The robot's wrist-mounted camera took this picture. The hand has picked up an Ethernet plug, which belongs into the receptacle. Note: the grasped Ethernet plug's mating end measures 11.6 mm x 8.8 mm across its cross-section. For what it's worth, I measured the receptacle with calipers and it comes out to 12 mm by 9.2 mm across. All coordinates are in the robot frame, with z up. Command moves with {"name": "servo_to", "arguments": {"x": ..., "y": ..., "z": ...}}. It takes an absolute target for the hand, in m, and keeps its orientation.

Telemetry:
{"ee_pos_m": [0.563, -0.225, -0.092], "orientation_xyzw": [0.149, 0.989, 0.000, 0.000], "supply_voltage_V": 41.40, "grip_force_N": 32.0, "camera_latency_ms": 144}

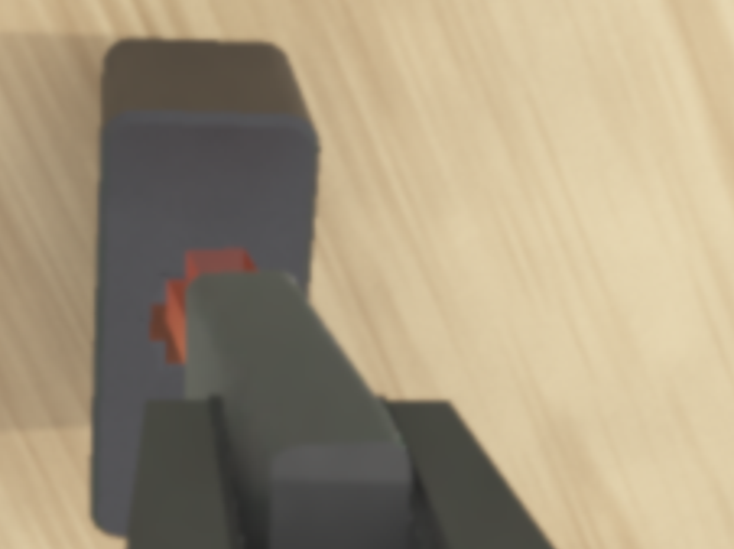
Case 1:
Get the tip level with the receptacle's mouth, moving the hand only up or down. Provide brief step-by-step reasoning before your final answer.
Now at [0.563, -0.225, -0.092]
Move by [0.000, 0.000, -0.024]
x: 0.563 + 0.000 = 0.563
y: -0.225 + 0.000 = -0.225
z: -0.092 - 0.024 = -0.116
=> {"name": "servo_to", "arguments": {"x": 0.563, "y": -0.225, "z": -0.116}}
